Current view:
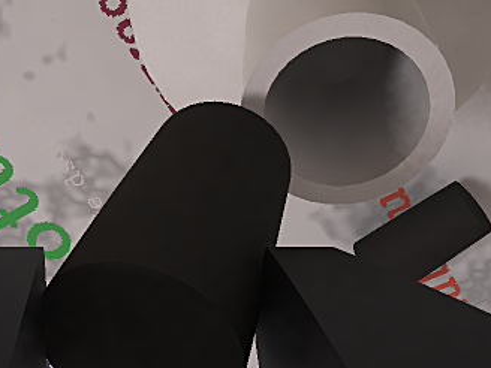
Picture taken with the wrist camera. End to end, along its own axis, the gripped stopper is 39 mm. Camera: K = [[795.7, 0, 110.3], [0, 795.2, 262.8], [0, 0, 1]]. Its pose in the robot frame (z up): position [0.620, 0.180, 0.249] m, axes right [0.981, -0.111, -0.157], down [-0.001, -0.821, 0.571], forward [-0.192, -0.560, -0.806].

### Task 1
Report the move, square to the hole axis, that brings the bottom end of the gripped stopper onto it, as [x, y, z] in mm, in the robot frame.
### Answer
[17.2, 4.4, 0.0]

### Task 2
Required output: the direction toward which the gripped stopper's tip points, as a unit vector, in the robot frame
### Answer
[0.18, 0.04, -0.98]

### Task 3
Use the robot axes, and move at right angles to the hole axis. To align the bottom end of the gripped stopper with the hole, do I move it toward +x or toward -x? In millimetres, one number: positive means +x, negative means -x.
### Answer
+17

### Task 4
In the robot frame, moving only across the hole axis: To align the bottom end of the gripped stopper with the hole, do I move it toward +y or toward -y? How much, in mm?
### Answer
+y, 4 mm

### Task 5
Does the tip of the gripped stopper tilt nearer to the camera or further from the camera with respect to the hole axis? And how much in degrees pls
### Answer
nearer, 2 degrees

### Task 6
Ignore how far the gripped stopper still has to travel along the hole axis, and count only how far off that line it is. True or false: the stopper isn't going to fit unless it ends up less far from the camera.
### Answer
True

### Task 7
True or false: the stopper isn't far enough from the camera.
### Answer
False

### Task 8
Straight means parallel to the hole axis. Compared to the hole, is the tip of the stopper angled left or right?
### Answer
Right.

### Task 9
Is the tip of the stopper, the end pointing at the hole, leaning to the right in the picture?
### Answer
Yes

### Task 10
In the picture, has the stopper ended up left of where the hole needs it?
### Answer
Yes

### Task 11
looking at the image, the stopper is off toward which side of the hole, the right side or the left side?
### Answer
the left side
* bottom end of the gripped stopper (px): (219, 166)
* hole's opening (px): (344, 115)
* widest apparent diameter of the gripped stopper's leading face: 142 px
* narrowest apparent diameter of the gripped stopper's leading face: 120 px
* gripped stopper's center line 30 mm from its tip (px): (159, 299)
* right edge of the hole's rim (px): (429, 109)
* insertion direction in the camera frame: [0.16, -0.57, 0.81]
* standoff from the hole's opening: 6 mm
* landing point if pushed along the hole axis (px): (221, 147)
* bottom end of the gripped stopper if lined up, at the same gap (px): (348, 134)
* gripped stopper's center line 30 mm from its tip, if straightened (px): (207, 294)
